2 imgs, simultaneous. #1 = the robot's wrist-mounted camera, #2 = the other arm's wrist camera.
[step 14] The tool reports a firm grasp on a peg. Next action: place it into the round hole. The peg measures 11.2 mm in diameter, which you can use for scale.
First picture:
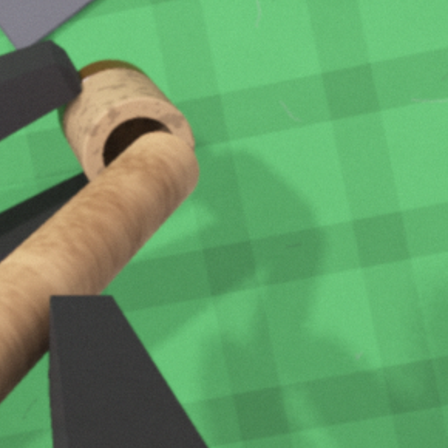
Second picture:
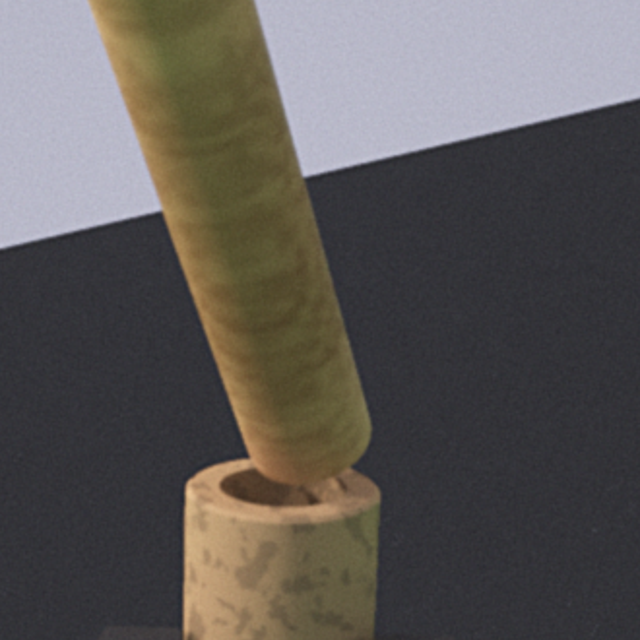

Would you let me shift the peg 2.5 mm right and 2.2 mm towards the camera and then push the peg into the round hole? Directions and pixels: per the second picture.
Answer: Not yet. That move goes the wrong way. Swing the peg's back end 14 degrees right and 30 degrees away from the camera, pivoting on its tip. Shift the peg 2.5 mm left and 2.2 mm towards the camera. Then guide it straight in.
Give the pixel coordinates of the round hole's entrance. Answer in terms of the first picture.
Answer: [139, 152]
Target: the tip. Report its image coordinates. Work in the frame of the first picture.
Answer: [164, 165]
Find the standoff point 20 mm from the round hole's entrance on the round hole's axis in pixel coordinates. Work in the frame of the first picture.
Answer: [172, 198]
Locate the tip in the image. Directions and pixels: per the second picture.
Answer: [311, 443]
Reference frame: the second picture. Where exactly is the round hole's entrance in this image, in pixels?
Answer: [283, 486]
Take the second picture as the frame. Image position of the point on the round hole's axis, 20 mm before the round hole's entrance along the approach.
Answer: [289, 266]
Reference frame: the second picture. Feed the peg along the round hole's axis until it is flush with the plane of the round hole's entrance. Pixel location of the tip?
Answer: [310, 479]
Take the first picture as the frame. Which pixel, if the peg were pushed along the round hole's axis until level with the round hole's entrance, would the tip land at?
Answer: [159, 158]
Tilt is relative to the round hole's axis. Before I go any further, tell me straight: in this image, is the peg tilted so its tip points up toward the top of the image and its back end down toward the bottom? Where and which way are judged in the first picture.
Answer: Yes
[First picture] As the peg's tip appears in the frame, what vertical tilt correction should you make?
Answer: Tip tilted down
